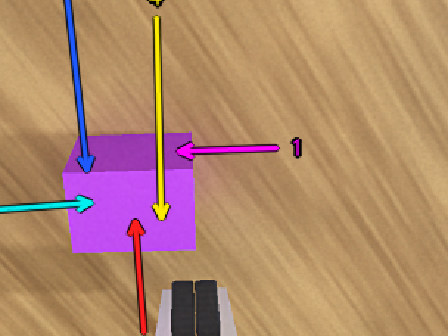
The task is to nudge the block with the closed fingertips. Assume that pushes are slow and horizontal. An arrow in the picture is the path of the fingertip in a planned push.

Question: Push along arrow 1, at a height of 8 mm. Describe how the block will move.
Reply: It slides, and turns counterclockwise by about 10° (seen from above).
